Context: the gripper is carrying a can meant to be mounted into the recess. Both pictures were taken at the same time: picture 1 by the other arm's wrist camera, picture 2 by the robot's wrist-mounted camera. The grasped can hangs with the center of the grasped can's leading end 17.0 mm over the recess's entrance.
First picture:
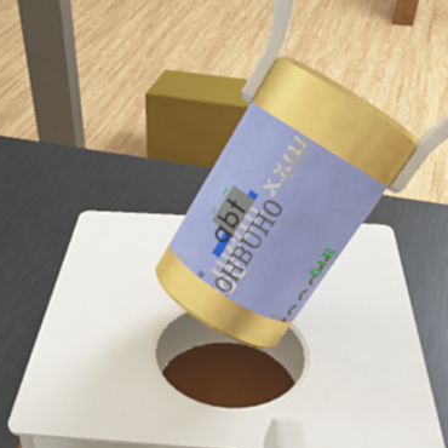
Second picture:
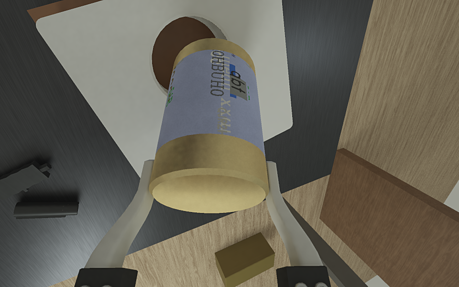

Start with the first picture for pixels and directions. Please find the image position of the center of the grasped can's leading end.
[214, 307]
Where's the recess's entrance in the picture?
[229, 350]
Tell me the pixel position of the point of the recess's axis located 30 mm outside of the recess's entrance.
[234, 297]
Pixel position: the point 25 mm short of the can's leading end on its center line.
[246, 258]
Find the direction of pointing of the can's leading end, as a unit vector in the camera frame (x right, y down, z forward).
[-0.49, 0.78, 0.38]
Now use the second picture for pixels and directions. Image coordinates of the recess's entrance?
[195, 63]
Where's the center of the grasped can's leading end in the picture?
[214, 74]
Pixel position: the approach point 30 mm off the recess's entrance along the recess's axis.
[208, 70]
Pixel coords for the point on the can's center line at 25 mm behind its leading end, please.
[213, 98]
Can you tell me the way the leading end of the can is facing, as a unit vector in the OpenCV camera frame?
[-0.01, -0.84, 0.54]
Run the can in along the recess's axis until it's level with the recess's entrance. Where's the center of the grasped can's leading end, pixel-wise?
[207, 70]
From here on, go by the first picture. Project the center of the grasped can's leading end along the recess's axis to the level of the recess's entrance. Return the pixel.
[213, 335]
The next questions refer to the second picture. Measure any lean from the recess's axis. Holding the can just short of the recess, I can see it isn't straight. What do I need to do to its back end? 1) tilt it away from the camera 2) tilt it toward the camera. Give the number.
1
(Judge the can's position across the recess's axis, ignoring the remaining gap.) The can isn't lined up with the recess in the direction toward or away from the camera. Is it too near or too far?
Too far
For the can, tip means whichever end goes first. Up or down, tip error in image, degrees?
Up 35°
